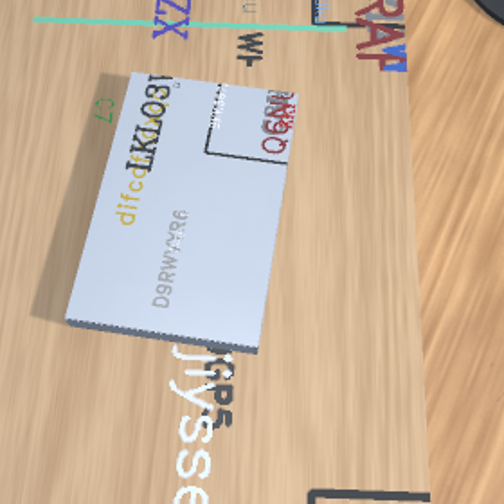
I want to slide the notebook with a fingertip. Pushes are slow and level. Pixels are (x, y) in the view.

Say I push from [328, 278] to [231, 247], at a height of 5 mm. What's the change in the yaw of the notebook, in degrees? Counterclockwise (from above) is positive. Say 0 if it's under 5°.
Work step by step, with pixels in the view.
In the view, it goes mostly left.
The center of mass is at [190, 203].
The push's line passes below the center of mass.
Pushing left, below the center of mass, turns it clockwise.
Answer: -9
